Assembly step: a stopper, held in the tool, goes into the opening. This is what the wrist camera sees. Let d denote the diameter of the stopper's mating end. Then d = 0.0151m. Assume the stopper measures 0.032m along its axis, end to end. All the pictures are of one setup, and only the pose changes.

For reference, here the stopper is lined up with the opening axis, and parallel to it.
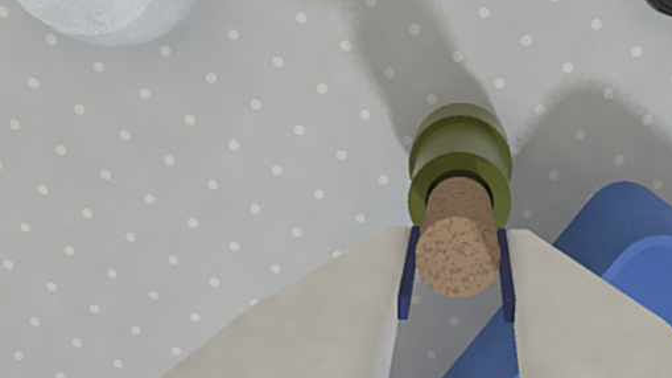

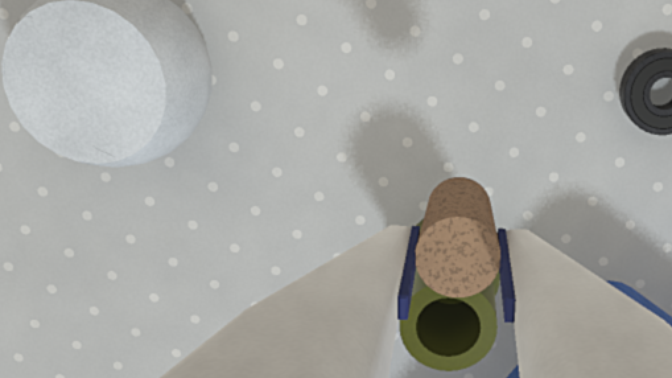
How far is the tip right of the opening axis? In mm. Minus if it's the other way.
1.4

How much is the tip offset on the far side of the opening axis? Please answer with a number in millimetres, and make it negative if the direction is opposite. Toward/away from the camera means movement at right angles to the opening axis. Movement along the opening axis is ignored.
-31.2

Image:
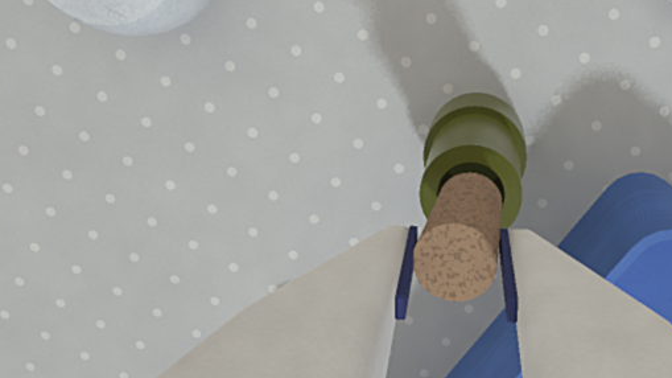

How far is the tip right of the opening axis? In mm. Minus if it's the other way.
0.1

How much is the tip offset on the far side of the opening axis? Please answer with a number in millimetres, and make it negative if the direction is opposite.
0.0

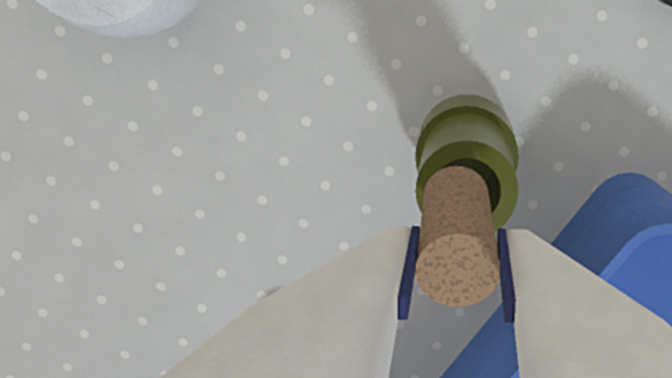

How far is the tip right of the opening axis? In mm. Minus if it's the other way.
-2.4

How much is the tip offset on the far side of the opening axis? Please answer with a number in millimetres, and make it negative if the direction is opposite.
-0.9

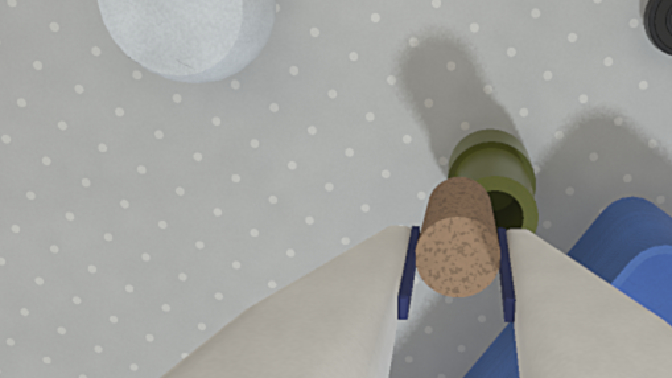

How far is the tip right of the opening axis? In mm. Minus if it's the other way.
-8.6

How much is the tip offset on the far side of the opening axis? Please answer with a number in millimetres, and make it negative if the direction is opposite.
-14.2

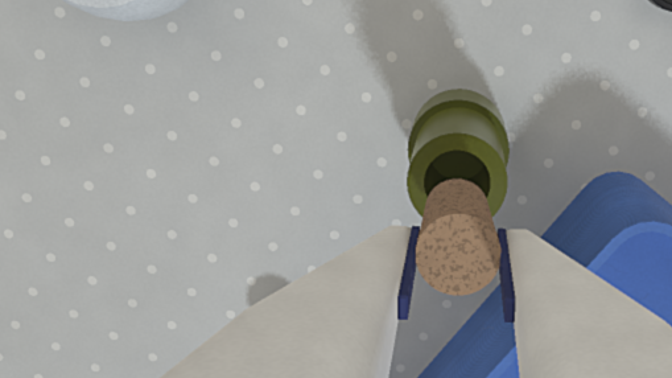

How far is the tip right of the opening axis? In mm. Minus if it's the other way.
0.2

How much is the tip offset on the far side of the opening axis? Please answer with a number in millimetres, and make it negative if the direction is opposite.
3.5

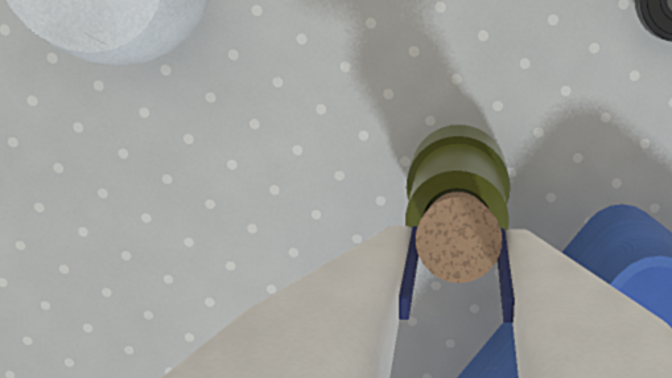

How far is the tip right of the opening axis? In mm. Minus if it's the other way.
0.1

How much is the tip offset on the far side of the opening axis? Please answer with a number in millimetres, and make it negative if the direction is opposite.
-0.2

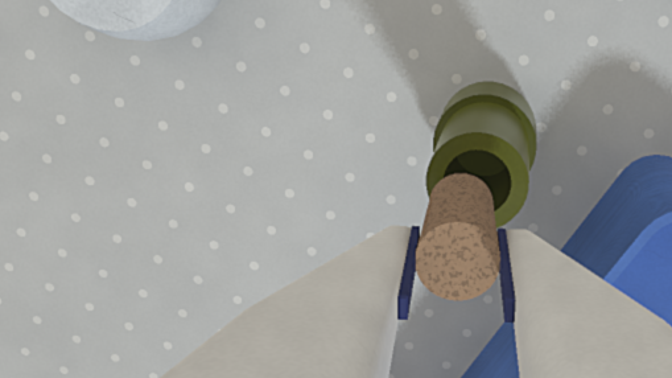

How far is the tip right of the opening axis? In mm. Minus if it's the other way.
-2.5

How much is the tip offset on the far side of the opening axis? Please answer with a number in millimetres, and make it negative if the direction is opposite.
3.5
